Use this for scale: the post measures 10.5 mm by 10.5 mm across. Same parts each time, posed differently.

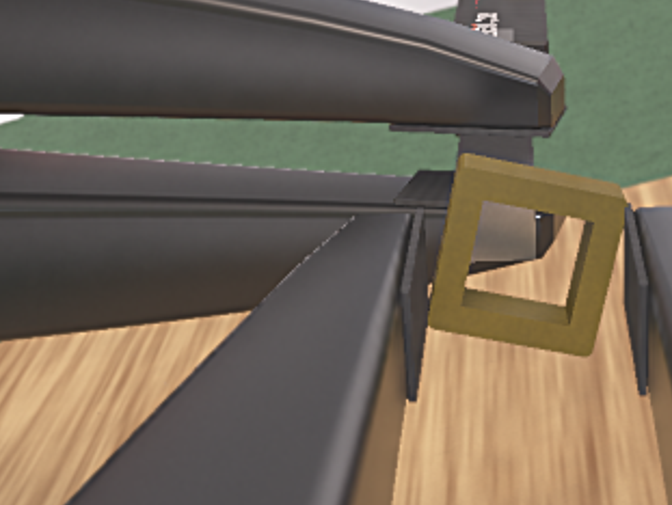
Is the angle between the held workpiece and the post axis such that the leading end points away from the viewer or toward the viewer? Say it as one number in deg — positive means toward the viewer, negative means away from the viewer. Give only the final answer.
-6

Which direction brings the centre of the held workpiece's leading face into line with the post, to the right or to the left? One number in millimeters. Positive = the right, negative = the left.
-3.8

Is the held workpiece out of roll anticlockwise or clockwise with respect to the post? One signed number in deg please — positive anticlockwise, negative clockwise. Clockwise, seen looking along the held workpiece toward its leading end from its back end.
-14

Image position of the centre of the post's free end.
(495, 224)

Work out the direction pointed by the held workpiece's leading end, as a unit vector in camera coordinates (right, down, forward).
[-0.08, -0.28, 0.96]

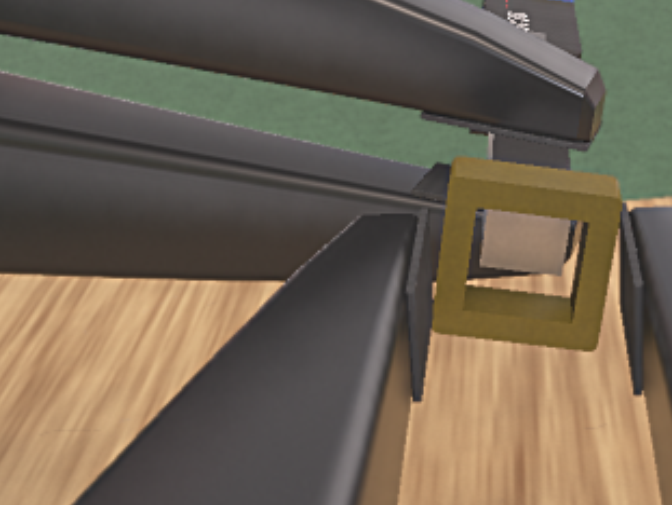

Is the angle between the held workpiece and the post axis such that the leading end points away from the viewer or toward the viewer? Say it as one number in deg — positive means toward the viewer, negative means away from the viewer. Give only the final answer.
0

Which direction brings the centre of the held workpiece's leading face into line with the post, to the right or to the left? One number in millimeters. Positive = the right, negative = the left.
0.2

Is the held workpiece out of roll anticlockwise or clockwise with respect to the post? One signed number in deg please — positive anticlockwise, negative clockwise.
0

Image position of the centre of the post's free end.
(526, 233)

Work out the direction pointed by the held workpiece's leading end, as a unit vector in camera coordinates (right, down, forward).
[-0.03, -0.38, 0.92]

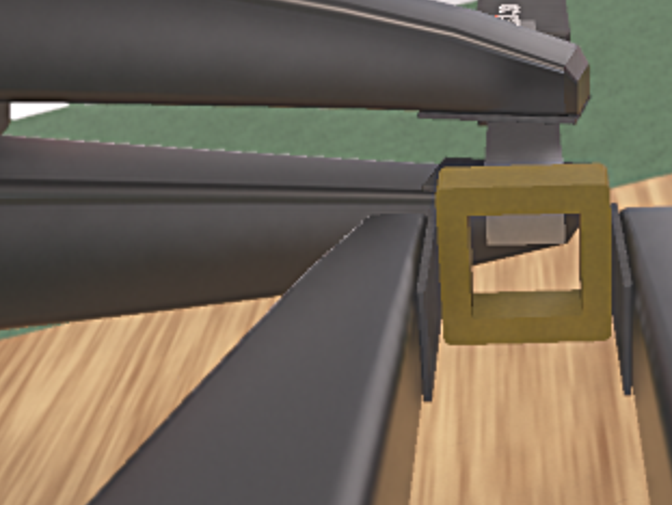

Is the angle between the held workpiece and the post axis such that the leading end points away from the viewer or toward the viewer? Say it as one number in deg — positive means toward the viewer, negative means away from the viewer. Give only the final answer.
0

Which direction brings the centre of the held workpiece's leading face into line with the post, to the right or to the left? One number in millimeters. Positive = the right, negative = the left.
0.0

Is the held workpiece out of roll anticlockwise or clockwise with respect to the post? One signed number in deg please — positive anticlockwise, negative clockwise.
0

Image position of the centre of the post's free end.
(524, 208)

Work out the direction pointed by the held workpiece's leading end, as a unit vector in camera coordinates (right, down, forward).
[-0.03, -0.39, 0.92]

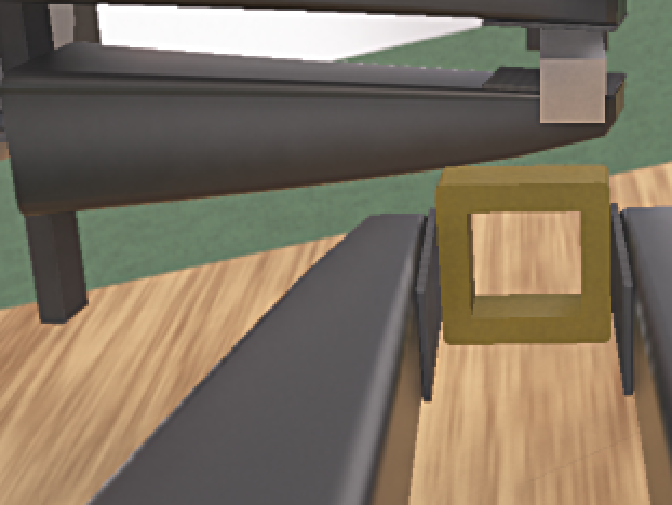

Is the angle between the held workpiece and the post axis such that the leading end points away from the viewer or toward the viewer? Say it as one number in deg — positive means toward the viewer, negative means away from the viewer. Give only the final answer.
-2

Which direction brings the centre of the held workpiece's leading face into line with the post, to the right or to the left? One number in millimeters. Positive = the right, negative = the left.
6.8

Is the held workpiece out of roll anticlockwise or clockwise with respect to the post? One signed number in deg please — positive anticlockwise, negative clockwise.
1

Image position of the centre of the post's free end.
(572, 91)

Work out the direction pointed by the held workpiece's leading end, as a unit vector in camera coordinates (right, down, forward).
[0.01, -0.34, 0.94]

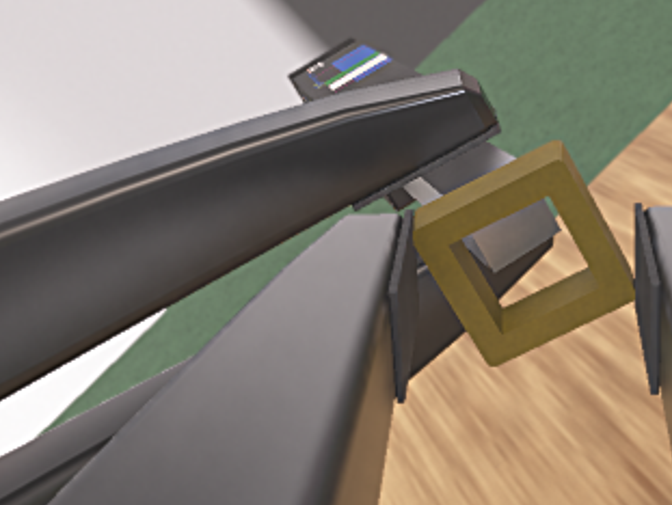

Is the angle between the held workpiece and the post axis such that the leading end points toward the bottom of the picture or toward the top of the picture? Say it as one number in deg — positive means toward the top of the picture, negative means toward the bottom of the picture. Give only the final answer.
10

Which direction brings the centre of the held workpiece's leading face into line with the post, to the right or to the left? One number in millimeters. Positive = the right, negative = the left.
-0.4

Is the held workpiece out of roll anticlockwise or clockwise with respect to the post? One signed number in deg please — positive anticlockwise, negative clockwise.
0

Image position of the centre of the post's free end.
(509, 218)

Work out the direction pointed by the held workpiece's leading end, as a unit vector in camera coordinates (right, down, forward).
[-0.03, -0.39, 0.92]

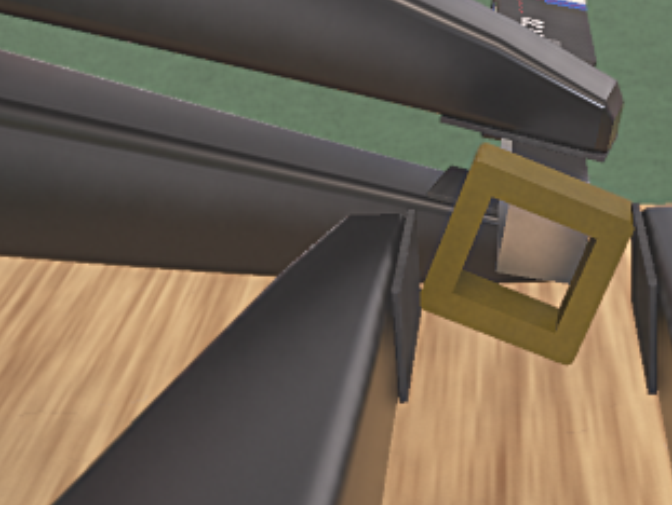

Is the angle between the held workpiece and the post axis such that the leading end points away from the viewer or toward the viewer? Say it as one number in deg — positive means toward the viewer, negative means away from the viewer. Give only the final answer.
-1

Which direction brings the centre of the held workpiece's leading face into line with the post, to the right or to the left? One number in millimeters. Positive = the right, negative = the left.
1.9

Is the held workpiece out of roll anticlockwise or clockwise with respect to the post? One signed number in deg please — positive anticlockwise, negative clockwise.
-11

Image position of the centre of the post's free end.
(544, 241)

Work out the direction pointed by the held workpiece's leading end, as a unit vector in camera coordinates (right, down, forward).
[0.06, -0.36, 0.93]

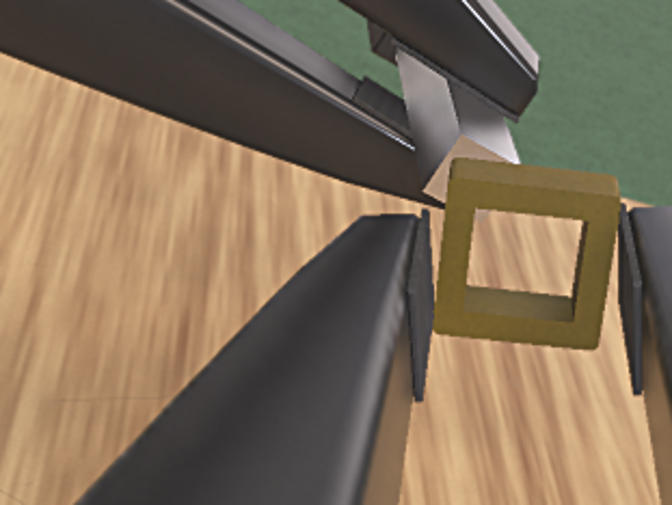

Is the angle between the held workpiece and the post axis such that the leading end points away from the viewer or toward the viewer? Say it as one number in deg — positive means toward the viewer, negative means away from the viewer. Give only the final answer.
-7

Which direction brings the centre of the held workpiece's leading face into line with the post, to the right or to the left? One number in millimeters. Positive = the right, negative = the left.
-4.4

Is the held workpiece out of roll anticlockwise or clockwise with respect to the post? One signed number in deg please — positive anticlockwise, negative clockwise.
26

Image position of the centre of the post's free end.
(472, 179)

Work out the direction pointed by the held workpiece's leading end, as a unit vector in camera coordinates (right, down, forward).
[-0.03, -0.39, 0.92]

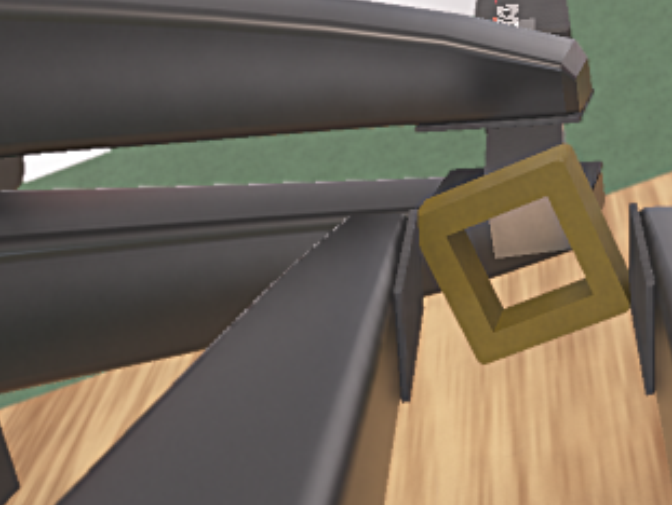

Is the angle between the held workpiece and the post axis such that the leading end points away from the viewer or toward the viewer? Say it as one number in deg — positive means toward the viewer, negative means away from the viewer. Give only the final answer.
-3

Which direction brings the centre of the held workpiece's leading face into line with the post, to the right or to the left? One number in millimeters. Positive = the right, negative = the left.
0.2

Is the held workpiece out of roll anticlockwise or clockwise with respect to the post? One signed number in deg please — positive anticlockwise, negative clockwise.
18

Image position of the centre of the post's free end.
(530, 215)

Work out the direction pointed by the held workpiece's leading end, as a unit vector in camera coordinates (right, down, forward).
[0.12, -0.34, 0.93]
